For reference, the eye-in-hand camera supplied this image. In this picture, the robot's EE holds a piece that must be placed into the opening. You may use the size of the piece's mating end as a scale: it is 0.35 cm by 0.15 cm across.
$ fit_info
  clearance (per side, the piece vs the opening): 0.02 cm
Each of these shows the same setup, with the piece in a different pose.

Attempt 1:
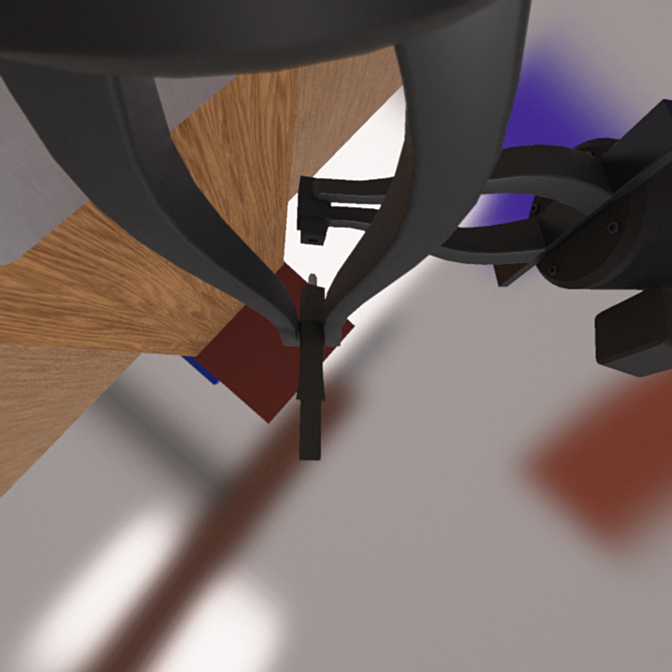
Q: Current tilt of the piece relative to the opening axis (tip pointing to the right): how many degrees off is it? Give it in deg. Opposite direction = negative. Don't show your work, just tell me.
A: -0.3
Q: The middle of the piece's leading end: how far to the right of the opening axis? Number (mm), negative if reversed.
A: 0.2
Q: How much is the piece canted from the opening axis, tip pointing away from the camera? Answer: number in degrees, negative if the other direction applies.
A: 0.2
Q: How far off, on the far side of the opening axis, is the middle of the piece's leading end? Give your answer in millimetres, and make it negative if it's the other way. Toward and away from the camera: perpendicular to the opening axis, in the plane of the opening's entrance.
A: -1.1
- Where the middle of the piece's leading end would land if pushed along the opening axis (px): (313,238)

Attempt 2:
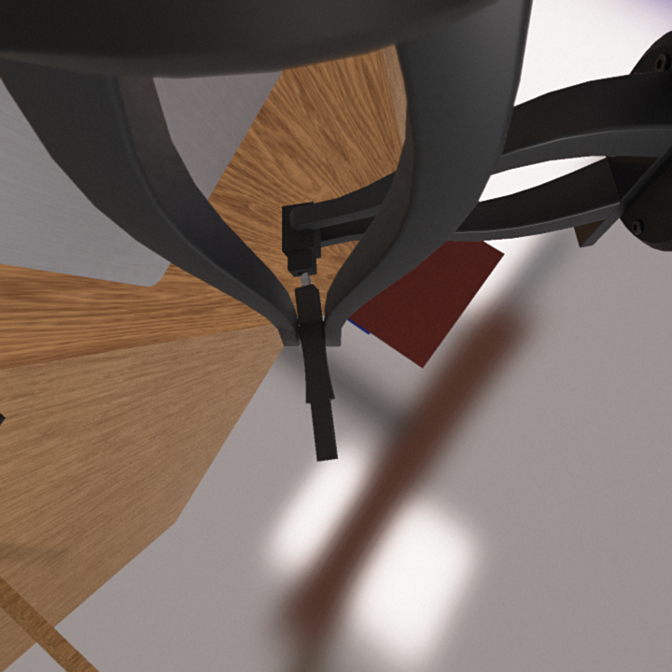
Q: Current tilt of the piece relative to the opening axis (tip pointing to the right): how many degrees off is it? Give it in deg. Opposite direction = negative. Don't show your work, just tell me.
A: -5.3
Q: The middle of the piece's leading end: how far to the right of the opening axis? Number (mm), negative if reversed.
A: 0.9
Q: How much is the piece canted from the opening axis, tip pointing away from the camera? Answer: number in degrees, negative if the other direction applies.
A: 6.1
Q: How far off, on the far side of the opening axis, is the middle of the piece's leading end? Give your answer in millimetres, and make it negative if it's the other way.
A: -3.8
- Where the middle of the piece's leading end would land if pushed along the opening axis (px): (304,269)

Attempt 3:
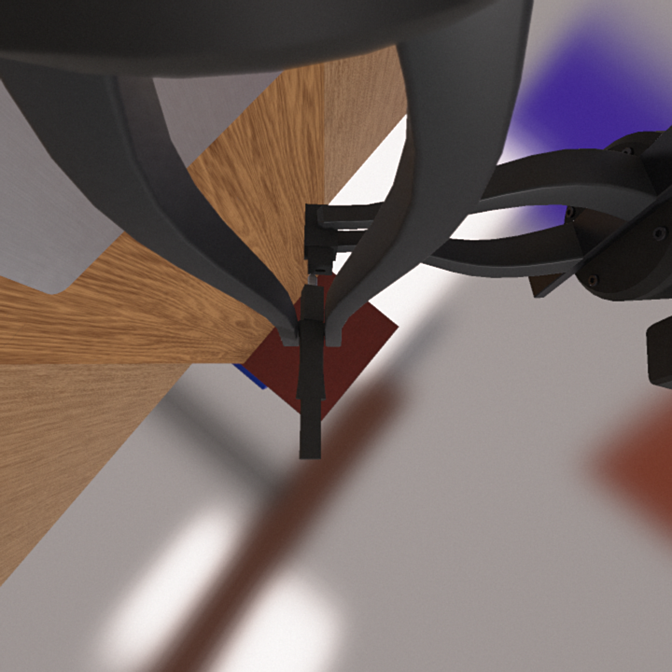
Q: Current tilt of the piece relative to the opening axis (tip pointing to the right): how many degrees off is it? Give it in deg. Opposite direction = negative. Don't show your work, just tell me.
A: -0.5
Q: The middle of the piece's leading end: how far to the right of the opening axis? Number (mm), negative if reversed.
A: -2.7
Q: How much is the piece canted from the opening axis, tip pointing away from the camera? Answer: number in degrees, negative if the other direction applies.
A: 2.4
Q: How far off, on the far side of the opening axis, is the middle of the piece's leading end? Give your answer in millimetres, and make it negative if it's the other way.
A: 1.0
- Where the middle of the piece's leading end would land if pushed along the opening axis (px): (312,271)

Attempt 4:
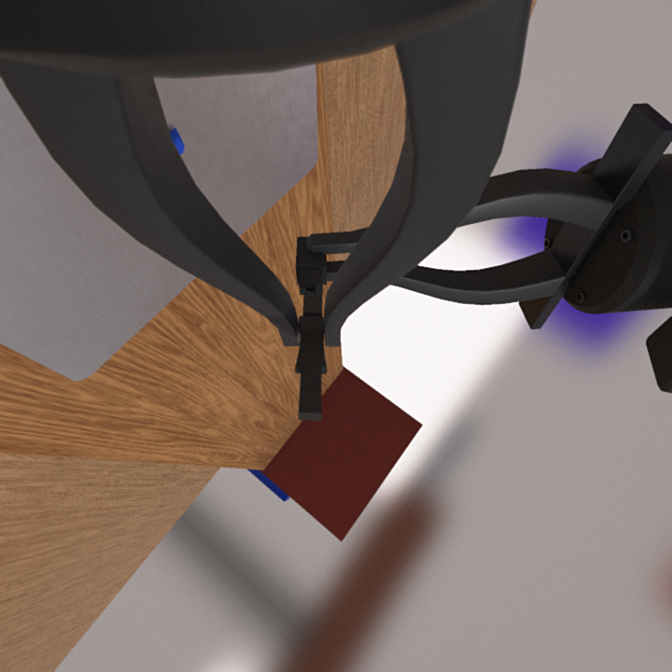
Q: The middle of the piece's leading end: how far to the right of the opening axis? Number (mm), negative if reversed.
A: 0.8
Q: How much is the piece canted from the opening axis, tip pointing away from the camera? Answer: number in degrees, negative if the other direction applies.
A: 17.7
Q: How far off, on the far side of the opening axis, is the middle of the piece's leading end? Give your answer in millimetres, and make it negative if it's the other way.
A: 0.8
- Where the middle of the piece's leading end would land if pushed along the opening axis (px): (313,291)

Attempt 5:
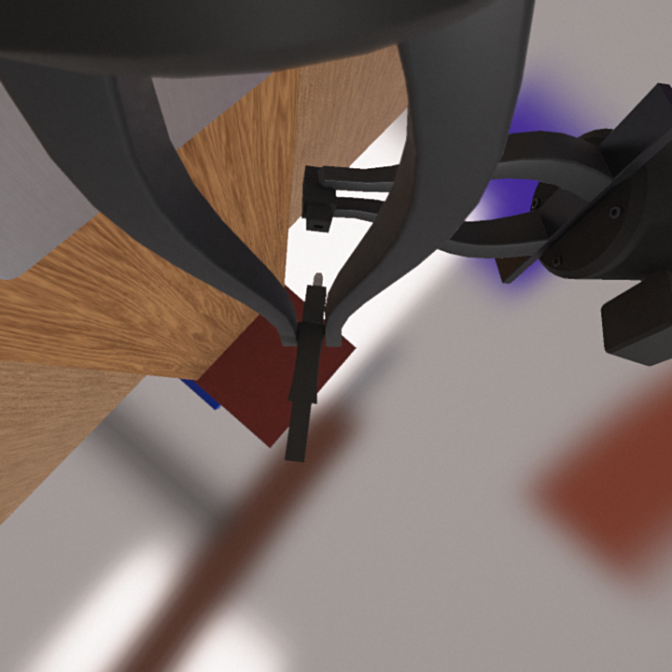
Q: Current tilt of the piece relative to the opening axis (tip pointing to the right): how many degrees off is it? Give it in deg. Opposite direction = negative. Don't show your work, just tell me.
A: 6.6
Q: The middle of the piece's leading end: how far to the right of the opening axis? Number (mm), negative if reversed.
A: 0.3
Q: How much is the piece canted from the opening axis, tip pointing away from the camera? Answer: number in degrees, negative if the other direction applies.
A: -8.5
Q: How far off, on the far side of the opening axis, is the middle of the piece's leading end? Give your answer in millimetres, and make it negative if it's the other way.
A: -0.9
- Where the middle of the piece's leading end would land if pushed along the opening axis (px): (319,225)

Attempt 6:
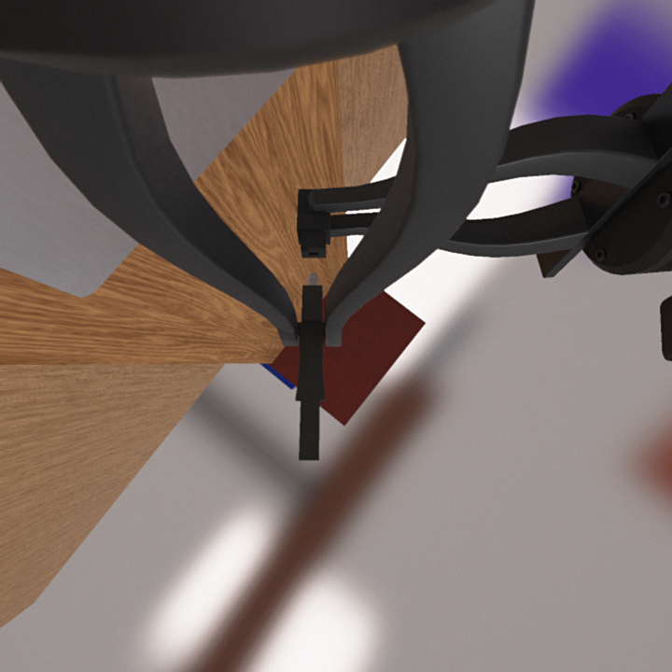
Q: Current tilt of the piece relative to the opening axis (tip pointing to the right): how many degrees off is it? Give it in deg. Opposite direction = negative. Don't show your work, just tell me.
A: 0.0
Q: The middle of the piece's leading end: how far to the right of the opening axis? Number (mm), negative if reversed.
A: 0.0
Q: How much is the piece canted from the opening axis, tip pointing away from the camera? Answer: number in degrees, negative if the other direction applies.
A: 0.0
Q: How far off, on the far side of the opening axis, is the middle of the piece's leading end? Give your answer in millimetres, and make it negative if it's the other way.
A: 0.0
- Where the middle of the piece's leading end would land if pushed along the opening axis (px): (313,253)

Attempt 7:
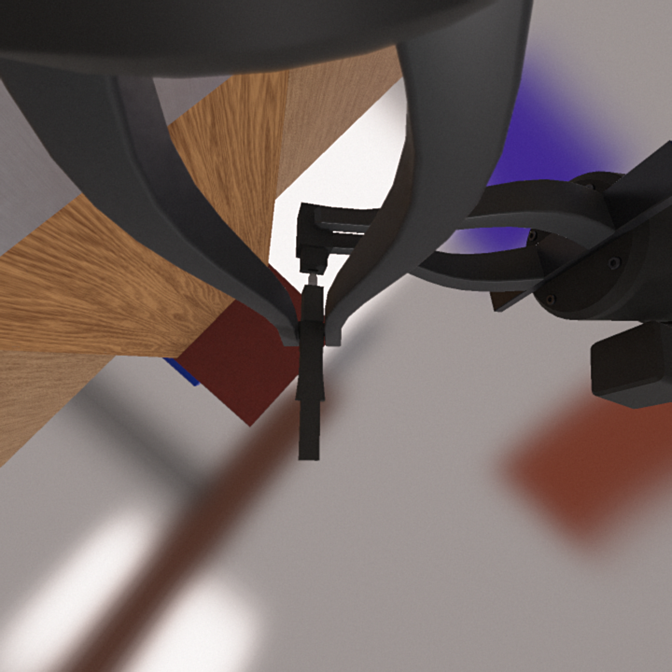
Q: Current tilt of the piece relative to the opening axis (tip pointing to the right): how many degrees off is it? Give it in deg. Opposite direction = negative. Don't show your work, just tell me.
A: 0.0
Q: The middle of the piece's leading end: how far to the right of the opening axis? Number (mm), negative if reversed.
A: -0.1
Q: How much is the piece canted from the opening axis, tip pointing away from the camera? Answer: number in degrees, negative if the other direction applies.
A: -0.1
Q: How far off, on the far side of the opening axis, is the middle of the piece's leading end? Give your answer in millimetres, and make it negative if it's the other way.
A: 0.1
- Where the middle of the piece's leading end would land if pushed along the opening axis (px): (313,270)

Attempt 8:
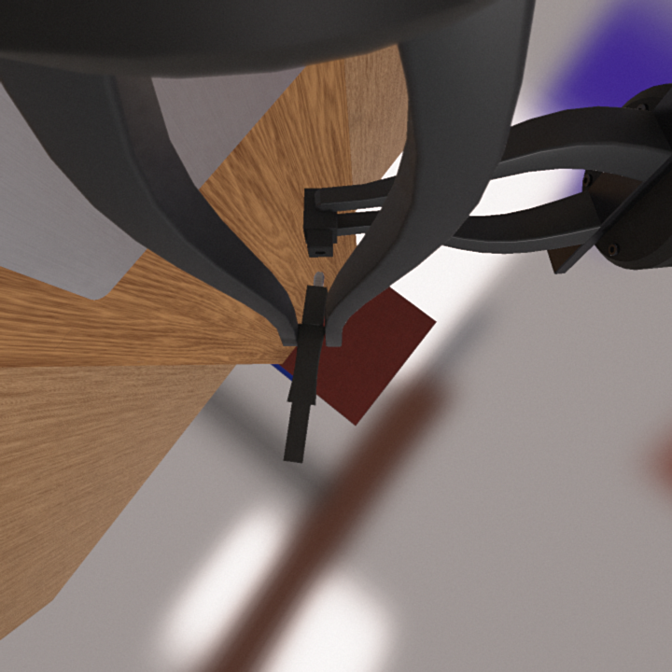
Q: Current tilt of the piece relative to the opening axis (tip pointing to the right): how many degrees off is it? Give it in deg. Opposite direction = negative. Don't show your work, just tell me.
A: 6.8
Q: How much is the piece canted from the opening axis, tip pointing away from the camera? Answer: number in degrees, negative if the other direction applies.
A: -9.2
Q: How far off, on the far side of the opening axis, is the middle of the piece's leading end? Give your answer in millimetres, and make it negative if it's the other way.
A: -3.0
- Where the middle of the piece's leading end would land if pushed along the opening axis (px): (320,248)
